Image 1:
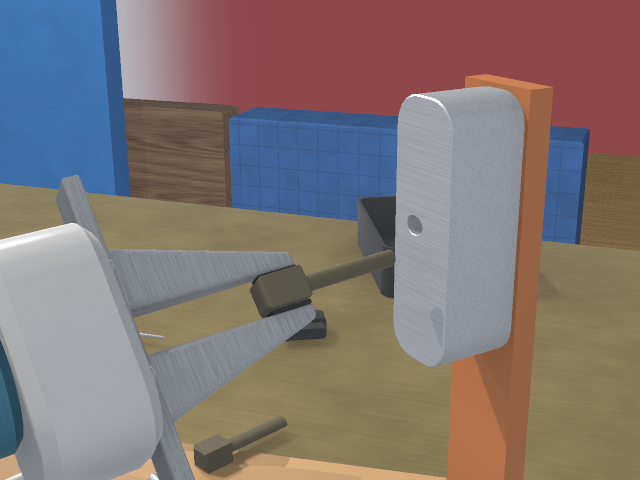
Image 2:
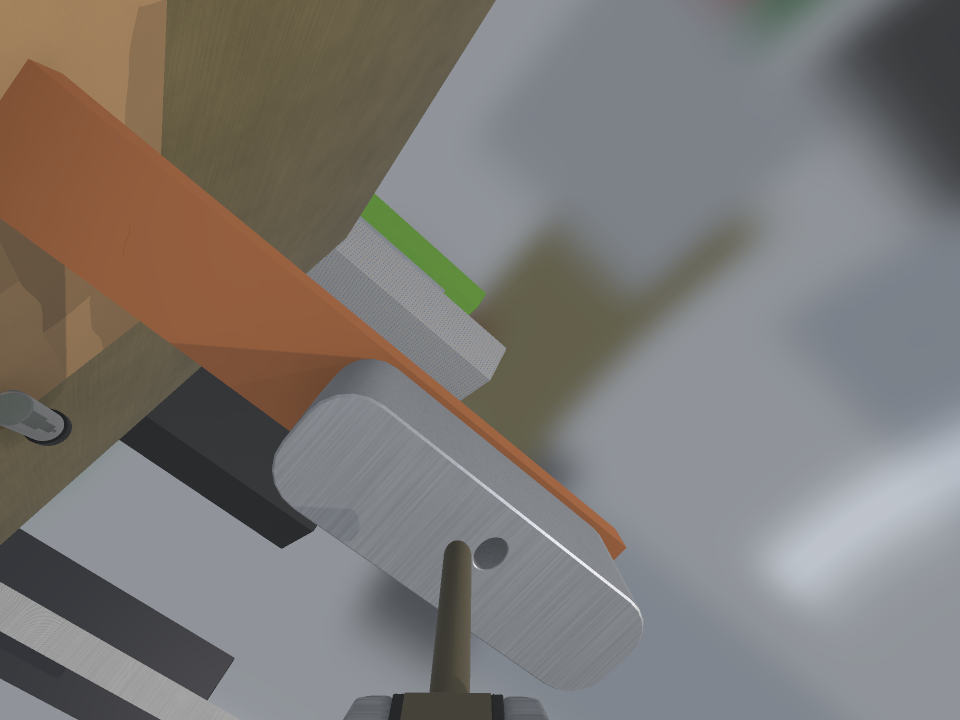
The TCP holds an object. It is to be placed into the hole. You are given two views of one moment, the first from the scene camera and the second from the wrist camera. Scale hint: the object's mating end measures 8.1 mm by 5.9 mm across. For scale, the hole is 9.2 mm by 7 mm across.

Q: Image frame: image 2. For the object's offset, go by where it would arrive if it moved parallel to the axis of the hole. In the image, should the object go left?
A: No
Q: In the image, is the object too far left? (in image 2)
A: Yes
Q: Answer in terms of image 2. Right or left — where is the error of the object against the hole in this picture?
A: Left
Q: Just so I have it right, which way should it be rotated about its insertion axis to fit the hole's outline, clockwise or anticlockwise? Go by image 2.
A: Clockwise
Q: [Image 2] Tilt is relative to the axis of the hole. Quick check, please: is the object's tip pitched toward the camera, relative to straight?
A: No
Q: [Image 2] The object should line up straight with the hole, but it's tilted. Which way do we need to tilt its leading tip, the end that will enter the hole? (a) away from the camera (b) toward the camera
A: b
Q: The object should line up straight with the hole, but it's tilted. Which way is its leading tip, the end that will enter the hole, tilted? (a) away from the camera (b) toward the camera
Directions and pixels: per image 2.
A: a
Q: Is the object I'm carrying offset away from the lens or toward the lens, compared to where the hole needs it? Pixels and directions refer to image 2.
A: It's offset toward the lens.
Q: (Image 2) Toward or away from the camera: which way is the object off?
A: Toward the camera
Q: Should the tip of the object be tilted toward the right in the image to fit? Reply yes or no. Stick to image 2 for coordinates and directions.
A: no
